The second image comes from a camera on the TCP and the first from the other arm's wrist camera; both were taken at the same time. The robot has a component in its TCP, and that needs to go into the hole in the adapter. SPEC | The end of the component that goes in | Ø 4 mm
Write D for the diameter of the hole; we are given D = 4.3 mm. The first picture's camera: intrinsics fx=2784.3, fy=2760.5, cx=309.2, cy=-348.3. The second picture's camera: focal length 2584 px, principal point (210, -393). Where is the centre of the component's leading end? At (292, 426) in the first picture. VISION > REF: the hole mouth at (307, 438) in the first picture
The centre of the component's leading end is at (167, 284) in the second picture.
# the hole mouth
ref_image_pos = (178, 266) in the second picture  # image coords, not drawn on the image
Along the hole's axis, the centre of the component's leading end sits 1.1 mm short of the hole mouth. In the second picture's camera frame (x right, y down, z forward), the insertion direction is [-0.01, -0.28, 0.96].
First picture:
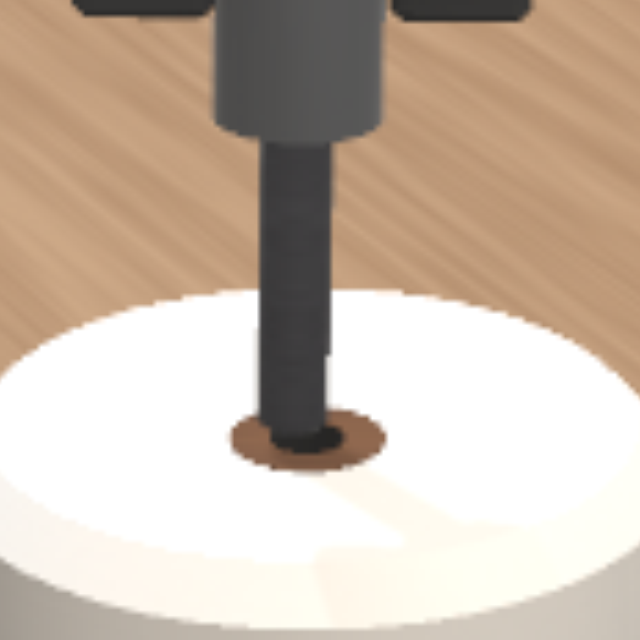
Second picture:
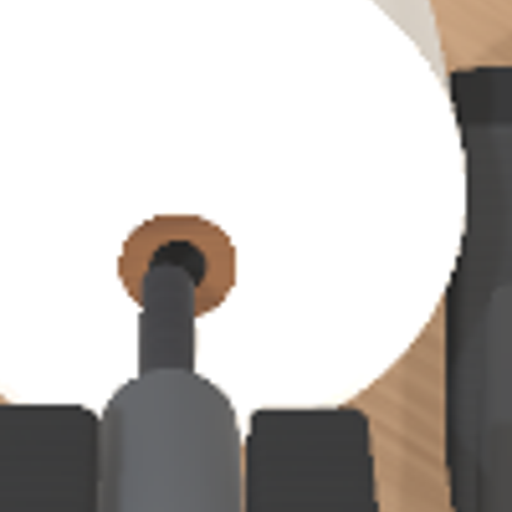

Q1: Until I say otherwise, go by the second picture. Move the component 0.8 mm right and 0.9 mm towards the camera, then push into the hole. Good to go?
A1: Yes. It's already straight, so go ahead.
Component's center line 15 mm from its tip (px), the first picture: (296, 169)
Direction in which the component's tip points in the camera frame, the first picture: [-0.02, 0.99, 0.15]
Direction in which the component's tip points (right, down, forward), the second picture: [-0.02, -0.28, 0.96]
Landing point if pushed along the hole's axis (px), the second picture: (167, 276)
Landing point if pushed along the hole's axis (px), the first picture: (292, 444)
